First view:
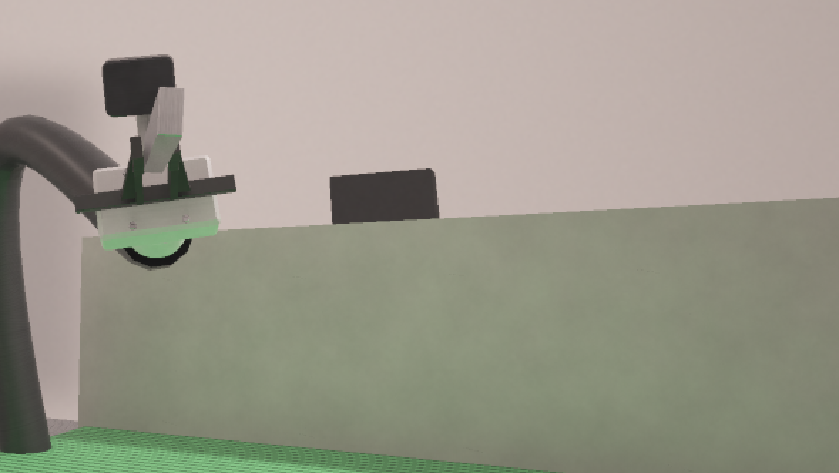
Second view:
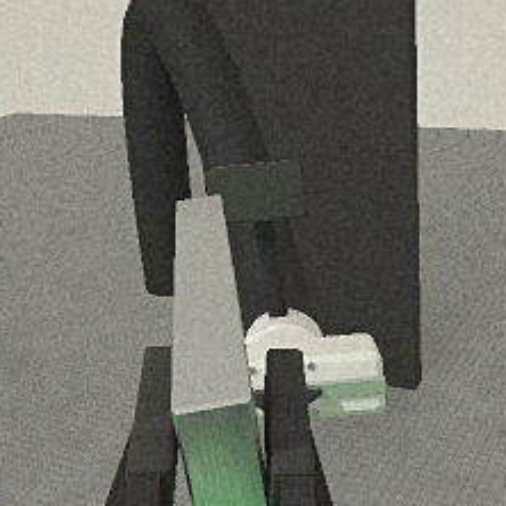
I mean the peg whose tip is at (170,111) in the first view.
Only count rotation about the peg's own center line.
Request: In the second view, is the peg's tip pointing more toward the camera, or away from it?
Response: away
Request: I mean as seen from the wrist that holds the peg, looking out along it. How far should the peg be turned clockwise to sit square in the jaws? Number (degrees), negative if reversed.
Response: +11
